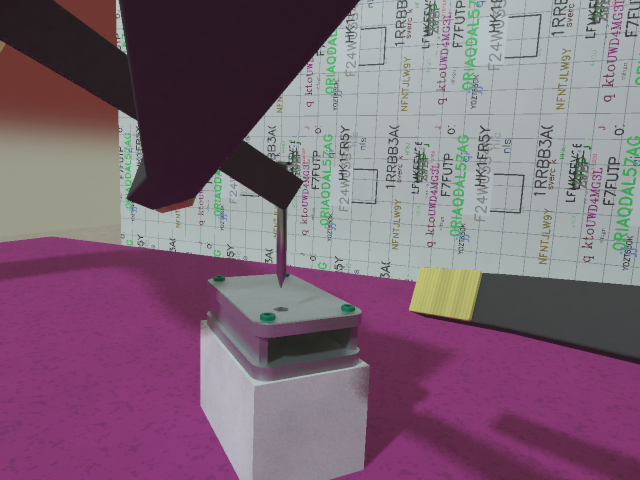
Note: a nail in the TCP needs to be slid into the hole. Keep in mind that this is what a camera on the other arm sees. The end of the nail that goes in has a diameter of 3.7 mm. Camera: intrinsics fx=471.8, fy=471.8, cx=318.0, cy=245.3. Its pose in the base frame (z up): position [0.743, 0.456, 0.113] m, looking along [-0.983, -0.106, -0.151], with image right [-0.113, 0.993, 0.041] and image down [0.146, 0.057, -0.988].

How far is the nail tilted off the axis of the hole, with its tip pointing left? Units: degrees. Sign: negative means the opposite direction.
-1
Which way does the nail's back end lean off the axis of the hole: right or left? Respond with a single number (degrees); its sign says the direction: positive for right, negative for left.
-1
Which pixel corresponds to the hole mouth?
(281, 309)
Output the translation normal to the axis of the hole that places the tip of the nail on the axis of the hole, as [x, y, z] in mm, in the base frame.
[-0.7, 0.2, 0.0]
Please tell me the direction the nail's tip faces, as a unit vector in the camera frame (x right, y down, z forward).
[-0.02, 1.00, 0.04]
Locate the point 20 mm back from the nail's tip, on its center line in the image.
(281, 233)
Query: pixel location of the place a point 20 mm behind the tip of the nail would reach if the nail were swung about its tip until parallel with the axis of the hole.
(282, 233)
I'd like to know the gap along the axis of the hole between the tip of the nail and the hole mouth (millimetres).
8
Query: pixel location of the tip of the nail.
(281, 288)
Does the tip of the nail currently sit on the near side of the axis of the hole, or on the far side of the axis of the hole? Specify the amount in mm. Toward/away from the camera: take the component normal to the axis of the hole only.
1 mm to the near side
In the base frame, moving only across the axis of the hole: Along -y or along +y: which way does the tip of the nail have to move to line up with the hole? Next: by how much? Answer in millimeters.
0 mm
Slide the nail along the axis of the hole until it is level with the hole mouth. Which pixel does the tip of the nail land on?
(280, 309)
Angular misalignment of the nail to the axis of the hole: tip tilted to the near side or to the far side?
near side
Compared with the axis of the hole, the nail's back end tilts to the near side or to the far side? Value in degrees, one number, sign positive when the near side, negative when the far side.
-6
